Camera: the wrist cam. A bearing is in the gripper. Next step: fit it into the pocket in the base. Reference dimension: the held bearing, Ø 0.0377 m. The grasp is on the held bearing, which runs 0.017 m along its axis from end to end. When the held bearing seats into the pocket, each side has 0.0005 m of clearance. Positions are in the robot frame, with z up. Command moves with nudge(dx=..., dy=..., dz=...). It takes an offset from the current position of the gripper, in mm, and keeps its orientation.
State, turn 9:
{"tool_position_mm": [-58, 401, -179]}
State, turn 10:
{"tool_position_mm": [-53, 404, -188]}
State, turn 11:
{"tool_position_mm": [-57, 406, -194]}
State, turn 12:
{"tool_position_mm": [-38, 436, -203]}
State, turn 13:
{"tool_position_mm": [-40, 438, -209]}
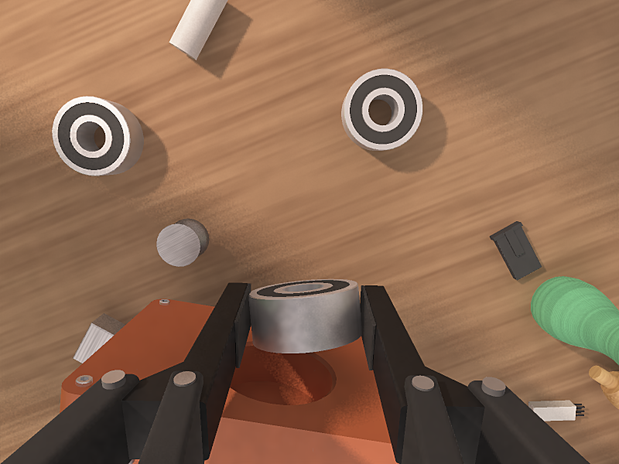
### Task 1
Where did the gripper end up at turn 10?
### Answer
[-53, 404, -188]

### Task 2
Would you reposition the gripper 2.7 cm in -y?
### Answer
nudge(dx=0, dy=-27, dz=0)
